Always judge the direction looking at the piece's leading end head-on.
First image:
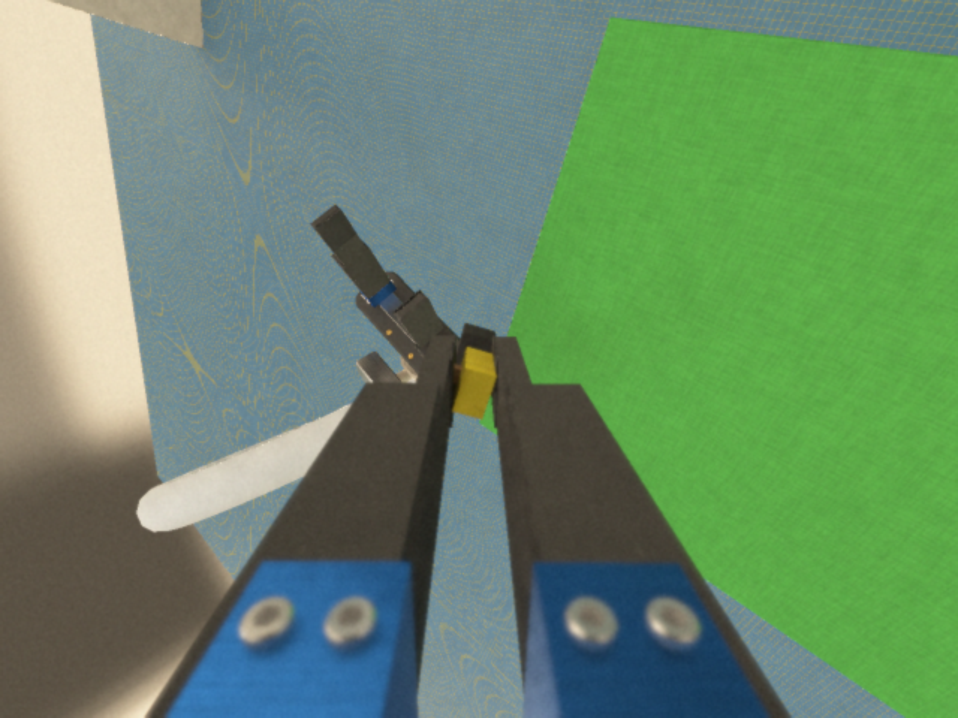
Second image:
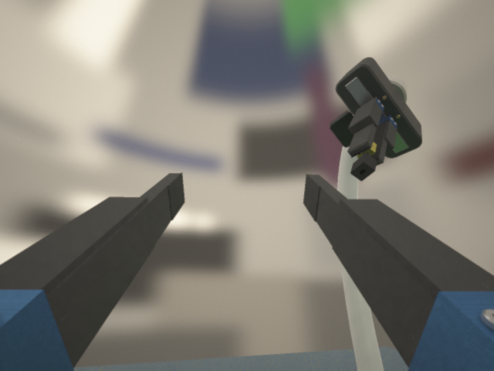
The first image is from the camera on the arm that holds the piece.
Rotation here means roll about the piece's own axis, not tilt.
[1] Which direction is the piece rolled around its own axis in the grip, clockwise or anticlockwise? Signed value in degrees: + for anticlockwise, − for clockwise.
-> 15.9
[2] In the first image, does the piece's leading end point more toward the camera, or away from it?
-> away
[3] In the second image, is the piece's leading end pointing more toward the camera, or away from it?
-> toward
